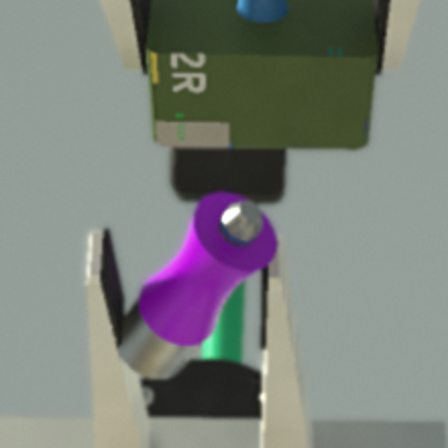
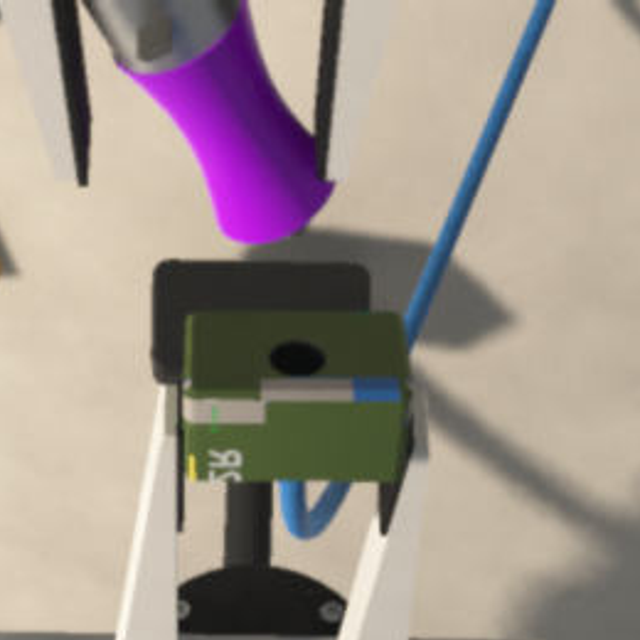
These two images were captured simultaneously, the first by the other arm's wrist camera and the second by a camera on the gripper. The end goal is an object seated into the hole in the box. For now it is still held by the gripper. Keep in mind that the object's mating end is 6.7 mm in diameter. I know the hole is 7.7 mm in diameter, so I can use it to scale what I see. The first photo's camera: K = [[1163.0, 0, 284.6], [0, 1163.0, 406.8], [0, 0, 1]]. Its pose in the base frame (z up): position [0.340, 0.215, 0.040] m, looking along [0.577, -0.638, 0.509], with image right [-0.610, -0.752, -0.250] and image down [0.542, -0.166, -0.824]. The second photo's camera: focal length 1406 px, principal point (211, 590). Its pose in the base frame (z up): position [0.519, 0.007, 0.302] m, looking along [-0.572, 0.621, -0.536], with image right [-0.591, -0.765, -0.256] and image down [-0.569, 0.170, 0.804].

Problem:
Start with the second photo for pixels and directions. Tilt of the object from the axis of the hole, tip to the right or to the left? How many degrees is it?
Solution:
right, 24 degrees
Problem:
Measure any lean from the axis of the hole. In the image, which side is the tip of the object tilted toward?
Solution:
Right
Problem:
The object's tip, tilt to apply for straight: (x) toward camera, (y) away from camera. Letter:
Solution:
x
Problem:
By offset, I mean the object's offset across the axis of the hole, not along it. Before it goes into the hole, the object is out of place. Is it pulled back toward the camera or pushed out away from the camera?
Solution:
Pulled back
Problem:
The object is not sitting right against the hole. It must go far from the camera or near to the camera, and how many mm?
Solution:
Far from the camera, by 3.6 mm.
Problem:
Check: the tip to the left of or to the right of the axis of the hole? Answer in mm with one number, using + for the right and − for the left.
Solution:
-1.2
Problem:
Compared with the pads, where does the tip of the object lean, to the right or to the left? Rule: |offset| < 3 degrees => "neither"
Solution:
right
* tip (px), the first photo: (250, 211)
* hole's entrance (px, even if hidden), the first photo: (261, 105)
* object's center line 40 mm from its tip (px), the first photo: (163, 328)
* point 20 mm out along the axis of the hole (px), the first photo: (259, 208)
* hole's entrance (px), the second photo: (297, 358)
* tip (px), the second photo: (294, 225)
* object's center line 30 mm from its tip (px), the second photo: (188, 39)
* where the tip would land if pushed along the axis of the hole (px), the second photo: (287, 374)
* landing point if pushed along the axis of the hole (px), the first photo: (251, 91)
